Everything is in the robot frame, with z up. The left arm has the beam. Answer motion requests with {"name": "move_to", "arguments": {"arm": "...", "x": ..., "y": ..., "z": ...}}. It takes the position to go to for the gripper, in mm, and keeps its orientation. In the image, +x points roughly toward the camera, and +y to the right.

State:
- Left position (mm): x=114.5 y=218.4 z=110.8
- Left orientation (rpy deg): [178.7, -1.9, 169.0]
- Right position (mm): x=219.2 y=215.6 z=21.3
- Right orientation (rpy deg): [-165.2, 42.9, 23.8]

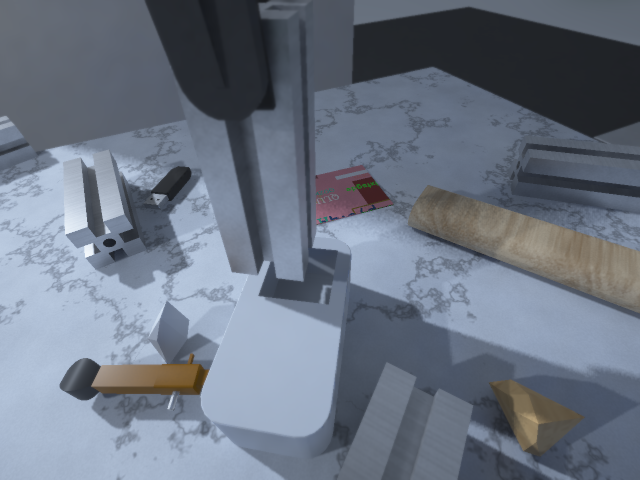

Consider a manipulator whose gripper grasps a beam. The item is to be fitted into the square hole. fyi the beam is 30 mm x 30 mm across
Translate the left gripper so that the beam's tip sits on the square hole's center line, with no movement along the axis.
{"name": "move_to", "arguments": {"arm": "left", "x": 119.0, "y": 228.0, "z": 110.8}}
